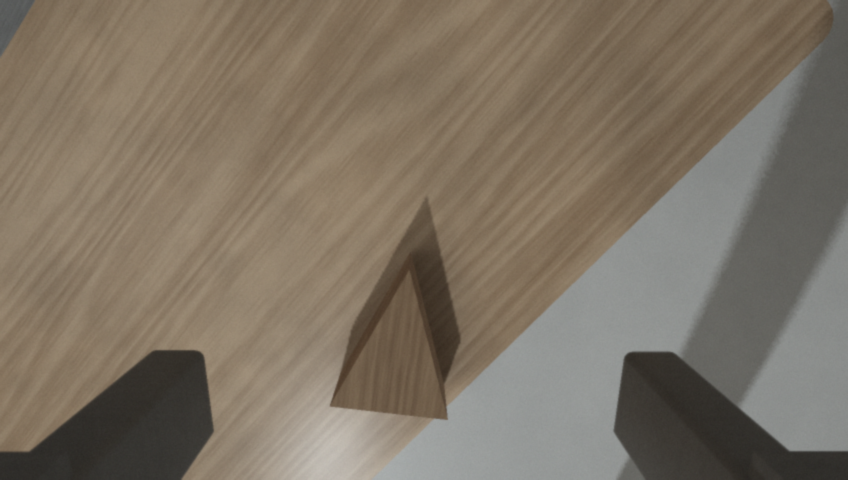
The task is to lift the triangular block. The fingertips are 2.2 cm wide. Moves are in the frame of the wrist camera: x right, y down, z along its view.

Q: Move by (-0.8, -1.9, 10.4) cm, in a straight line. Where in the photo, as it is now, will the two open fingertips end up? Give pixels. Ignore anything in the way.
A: (305, 272) and (499, 273)

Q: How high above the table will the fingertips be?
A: 2.1 cm

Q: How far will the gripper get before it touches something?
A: All the way
